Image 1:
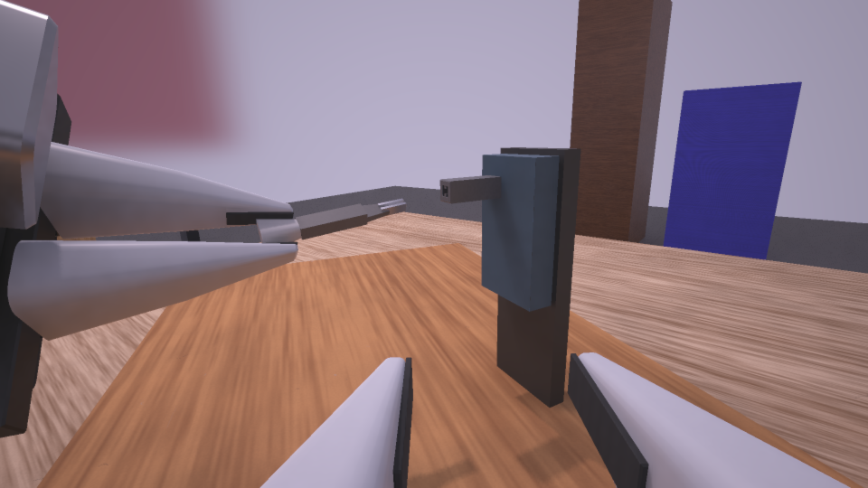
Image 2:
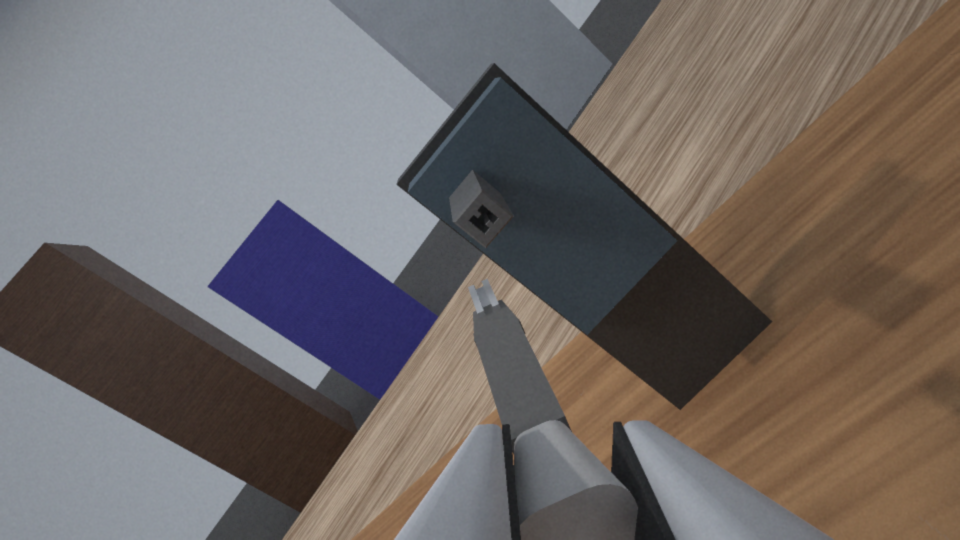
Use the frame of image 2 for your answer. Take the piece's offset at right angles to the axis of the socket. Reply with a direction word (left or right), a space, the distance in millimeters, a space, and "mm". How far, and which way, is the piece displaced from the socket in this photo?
left 4.2 mm
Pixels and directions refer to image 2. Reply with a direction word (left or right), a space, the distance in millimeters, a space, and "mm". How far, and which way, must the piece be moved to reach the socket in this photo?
right 4.2 mm
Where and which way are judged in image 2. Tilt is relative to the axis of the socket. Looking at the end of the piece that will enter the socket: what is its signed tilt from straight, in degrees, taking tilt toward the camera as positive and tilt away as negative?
5°
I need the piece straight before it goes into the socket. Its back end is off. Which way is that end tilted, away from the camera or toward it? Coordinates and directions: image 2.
Away from the camera.
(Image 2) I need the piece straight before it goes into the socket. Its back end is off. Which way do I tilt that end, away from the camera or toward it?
Toward the camera.
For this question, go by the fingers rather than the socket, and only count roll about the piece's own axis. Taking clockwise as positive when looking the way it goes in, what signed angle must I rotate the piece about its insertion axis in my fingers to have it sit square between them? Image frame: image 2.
21°
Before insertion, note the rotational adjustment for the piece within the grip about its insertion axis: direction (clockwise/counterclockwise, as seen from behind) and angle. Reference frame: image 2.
Clockwise, 21°
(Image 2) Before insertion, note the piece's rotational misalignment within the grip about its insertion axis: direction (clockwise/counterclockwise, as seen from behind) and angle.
Counterclockwise, 21°
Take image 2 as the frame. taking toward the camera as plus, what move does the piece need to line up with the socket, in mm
+8.8 mm
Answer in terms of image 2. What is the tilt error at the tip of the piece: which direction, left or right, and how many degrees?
Left, 4°
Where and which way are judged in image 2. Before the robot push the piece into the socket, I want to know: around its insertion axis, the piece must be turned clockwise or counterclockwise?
Counterclockwise
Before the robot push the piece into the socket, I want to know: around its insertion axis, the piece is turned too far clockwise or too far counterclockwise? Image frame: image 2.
Too far clockwise
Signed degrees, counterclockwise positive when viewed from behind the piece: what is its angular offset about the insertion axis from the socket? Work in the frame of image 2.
-27
